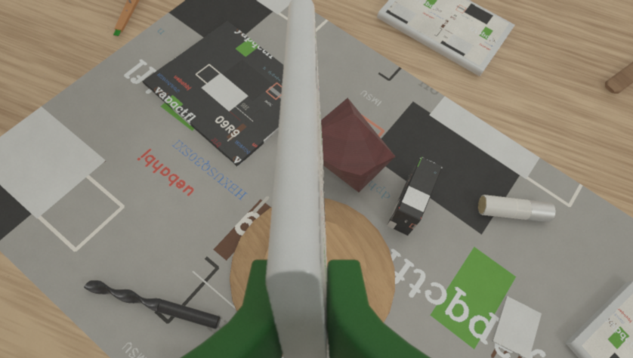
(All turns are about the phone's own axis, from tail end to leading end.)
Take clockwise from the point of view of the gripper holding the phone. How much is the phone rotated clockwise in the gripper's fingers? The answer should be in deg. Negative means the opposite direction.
-4
